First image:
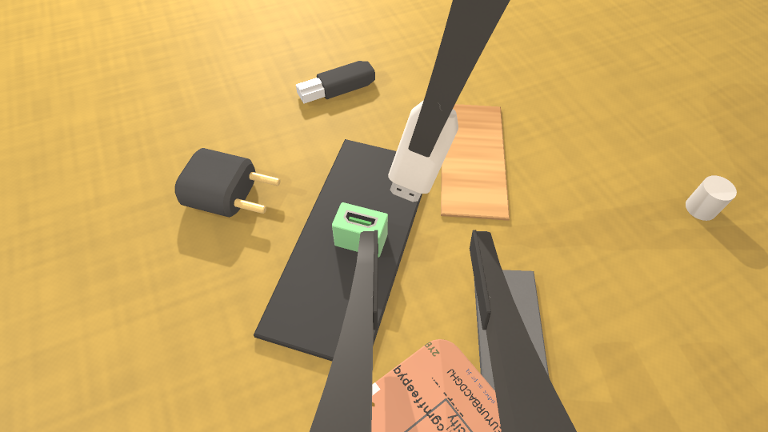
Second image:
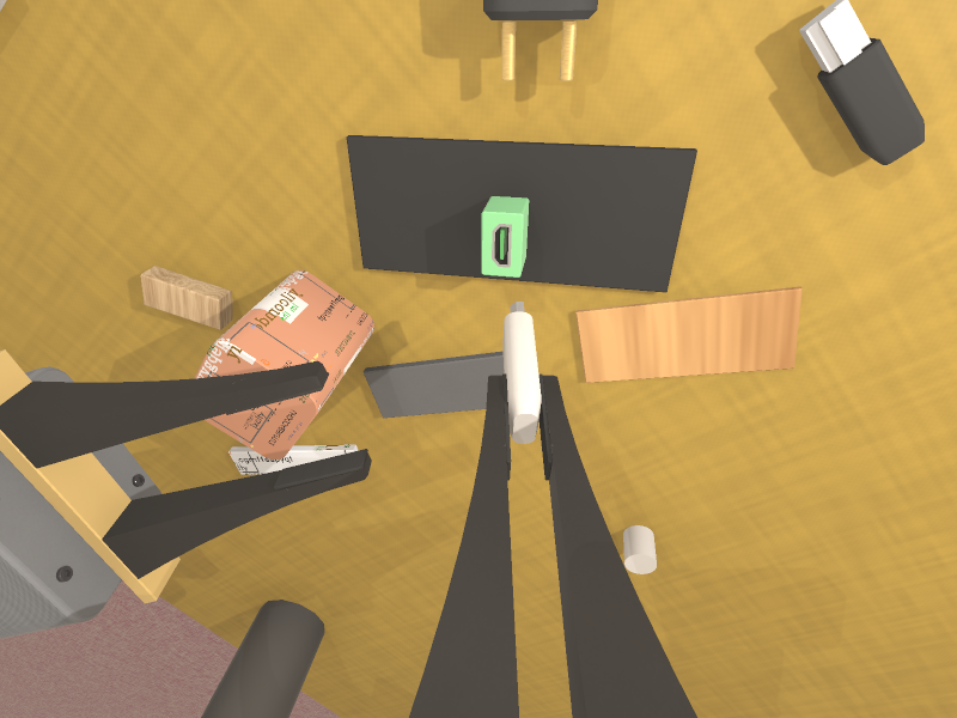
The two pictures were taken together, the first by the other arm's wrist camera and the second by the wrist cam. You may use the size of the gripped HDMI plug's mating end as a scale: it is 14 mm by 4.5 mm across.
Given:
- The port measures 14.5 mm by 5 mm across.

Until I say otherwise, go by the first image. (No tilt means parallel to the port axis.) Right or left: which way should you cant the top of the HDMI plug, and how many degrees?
Left, 13 degrees

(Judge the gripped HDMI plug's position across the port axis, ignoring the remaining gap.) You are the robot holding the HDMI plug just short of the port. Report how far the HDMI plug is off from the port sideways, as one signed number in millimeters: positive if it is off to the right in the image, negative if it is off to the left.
+20.8 mm

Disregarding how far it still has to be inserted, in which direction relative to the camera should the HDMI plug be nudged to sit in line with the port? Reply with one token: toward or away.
toward

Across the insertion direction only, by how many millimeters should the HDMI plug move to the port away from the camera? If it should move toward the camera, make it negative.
-2.5 mm

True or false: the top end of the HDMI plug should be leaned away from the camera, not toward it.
False

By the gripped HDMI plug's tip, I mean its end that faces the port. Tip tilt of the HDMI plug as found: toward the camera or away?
As found, the tip is tilted 7° toward the camera.

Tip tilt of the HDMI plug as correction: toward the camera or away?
As correction, the tip should be tilted 7° away from the camera.
